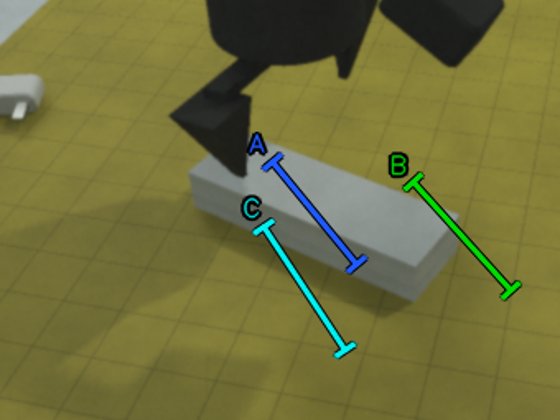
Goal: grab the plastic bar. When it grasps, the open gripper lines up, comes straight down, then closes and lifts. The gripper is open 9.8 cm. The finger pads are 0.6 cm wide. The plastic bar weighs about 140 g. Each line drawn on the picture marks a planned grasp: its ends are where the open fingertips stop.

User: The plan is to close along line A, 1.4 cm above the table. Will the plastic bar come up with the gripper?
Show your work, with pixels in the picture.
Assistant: Open fingertips: (272, 162) and (356, 264)
Way in: a finger hits the plastic bar at (274, 146).
Answer: No
